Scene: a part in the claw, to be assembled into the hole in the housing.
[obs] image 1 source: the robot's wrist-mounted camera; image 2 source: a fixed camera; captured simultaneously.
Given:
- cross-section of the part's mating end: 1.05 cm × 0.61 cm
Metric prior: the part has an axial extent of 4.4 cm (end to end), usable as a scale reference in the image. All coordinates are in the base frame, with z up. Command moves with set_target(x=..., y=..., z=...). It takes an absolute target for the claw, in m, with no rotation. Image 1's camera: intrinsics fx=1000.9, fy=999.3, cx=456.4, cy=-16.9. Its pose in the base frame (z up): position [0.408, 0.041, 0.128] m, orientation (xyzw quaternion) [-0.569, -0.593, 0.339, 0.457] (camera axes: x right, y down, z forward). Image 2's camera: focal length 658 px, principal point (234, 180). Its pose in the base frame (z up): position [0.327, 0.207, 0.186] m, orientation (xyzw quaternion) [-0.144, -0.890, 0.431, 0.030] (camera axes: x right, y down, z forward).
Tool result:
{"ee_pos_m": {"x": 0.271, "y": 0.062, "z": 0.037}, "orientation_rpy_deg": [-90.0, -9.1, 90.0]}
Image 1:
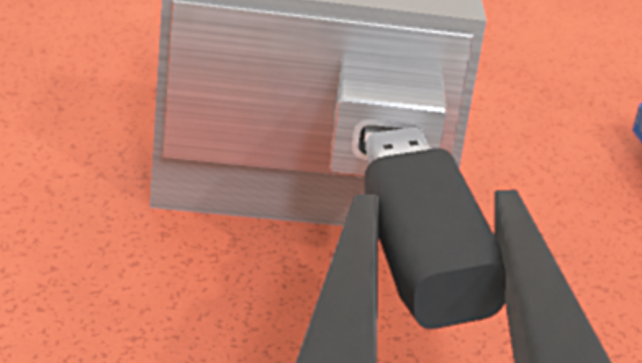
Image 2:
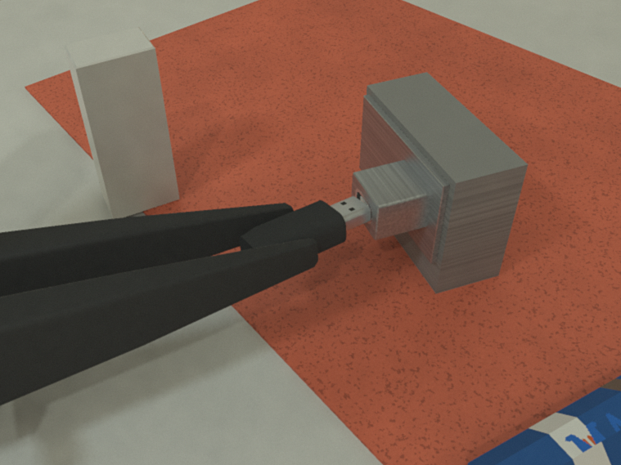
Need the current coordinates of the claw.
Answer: {"x": 0.271, "y": 0.062, "z": 0.037}
